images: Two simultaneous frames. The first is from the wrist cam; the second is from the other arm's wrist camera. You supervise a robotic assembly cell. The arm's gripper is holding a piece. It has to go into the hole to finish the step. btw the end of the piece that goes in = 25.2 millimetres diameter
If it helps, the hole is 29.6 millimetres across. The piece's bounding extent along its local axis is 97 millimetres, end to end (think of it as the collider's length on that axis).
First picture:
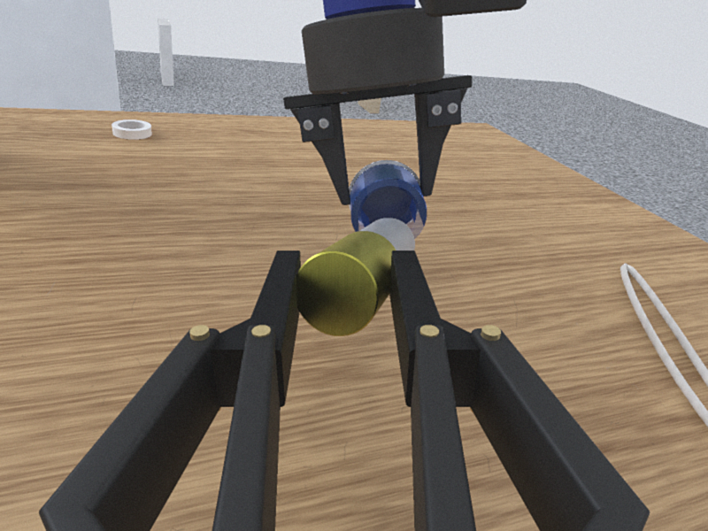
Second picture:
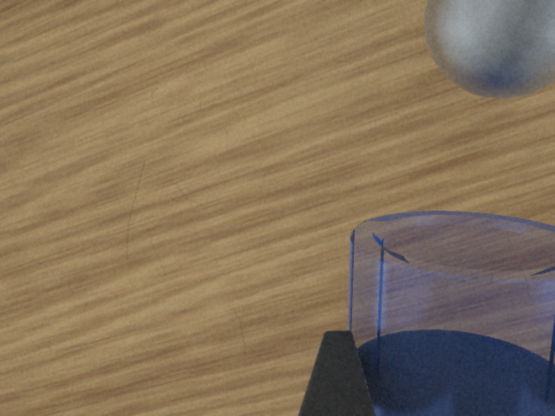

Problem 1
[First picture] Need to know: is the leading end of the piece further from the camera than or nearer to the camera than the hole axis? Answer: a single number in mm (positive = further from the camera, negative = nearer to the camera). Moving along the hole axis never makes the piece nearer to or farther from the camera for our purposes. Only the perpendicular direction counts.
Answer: 3.3

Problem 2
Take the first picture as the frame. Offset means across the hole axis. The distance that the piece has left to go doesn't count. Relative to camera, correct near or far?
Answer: Near

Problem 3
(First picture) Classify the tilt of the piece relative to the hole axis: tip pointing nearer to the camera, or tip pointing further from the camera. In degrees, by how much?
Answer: further, 17°

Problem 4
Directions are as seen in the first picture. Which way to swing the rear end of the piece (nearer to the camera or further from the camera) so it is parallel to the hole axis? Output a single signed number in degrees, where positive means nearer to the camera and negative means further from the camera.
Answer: -17

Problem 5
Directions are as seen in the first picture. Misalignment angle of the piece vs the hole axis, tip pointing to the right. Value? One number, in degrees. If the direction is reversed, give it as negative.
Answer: 12

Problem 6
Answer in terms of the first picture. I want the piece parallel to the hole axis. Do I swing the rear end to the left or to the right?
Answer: right
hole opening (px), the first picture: (388, 215)
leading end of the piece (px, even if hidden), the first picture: (392, 240)
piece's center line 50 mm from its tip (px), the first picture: (369, 262)
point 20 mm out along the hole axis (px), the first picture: (391, 230)
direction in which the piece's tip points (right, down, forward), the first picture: [0.27, -0.23, 0.94]
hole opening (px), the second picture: (470, 238)
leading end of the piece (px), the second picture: (474, 91)
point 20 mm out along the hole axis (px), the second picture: (479, 119)
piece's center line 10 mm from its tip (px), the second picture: (500, 31)
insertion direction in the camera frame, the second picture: [0.00, 0.97, 0.23]
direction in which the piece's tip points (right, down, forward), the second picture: [-0.25, 0.85, 0.47]
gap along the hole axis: 24.4 mm
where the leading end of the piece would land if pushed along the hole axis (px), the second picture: (463, 232)
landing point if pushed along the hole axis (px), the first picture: (389, 221)
